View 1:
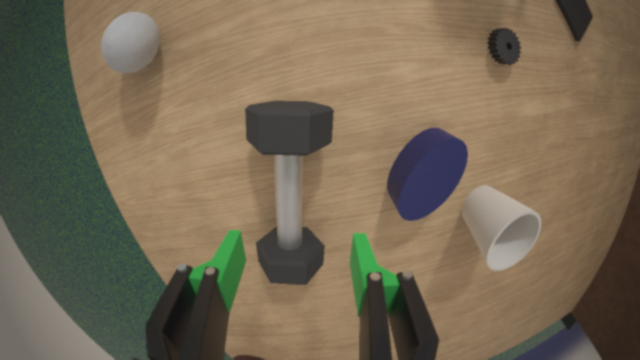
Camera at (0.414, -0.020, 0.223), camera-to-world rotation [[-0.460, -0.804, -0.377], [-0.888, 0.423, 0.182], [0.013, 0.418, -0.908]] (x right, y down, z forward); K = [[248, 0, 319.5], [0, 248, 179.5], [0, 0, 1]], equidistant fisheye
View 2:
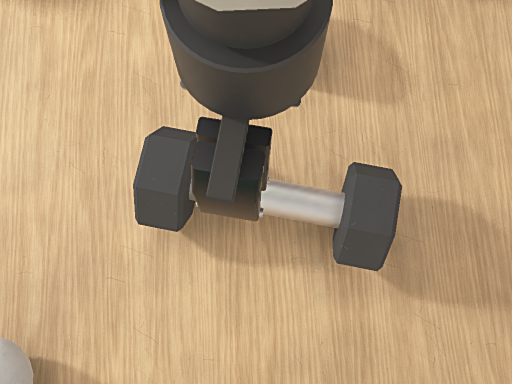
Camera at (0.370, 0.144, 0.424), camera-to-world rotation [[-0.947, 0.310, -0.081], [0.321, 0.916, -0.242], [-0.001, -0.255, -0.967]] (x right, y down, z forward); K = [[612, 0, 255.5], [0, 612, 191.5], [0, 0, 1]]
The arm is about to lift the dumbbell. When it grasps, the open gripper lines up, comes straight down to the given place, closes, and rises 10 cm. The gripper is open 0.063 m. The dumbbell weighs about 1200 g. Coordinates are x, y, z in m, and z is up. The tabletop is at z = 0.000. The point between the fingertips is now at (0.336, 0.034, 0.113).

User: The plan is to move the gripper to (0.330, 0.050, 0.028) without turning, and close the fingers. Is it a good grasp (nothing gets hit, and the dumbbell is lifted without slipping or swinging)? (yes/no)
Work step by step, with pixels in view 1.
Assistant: Open fingertips: (256, 196) and (325, 197)
Their height above the table: 0.028 m
Way in: clear.
The fingers overlap it by 0.015 m from their tips.
Width at the pads: 0.023 m
Once gripped, the pads press on it head-on.
Weight: about 1200 g
Center of mass: (288, 198), 0.001 m horizontally from the middle of where it's gripped
The pads can hold that.
Answer: yes
